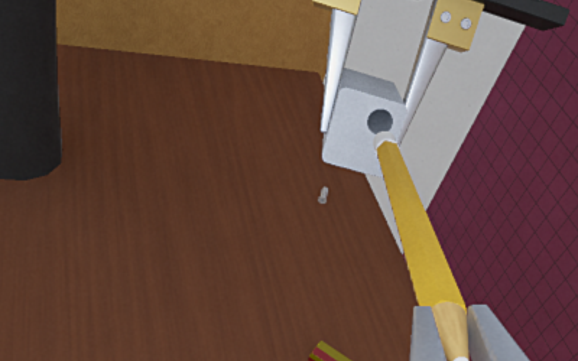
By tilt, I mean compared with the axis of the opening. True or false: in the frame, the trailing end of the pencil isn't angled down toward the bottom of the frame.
True
